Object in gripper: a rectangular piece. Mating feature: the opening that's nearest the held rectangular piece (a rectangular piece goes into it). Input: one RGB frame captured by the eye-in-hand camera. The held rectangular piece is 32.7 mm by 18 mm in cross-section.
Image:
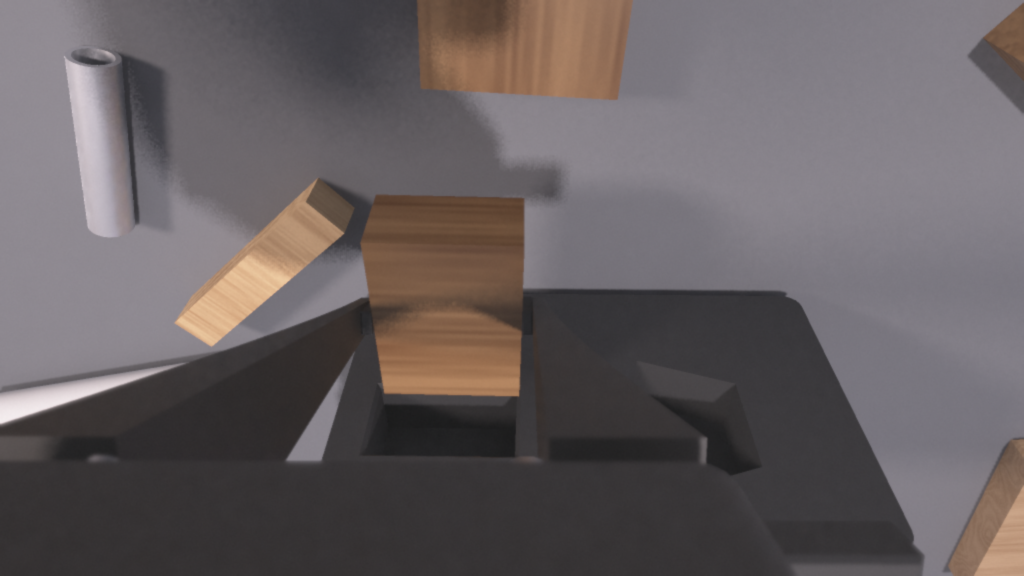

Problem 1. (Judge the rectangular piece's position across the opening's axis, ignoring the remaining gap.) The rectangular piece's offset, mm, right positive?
3.9 mm
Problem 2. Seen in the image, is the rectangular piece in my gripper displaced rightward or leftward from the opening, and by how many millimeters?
Rightward, 3.9 mm
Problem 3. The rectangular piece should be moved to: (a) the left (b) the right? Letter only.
a
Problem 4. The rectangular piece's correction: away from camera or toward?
Toward the camera.
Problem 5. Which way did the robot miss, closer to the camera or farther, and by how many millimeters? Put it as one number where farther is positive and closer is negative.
+8.0 mm
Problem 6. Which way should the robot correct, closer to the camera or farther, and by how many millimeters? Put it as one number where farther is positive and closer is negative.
-8.0 mm
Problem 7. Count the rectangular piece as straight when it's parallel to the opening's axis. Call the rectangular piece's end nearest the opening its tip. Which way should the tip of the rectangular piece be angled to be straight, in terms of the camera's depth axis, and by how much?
Toward the camera, 2°
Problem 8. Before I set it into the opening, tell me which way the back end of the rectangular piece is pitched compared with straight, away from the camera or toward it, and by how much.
Toward the camera by 2°
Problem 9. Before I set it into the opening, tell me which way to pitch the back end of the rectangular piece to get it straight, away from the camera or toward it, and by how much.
Away from the camera by 2°
